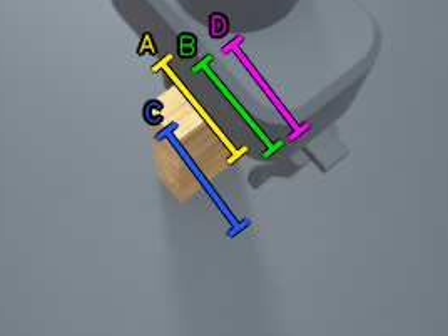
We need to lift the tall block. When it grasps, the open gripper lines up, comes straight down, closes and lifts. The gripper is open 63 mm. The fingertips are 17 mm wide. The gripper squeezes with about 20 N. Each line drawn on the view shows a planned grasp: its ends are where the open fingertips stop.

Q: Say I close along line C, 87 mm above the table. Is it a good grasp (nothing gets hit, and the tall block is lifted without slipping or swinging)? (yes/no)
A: no
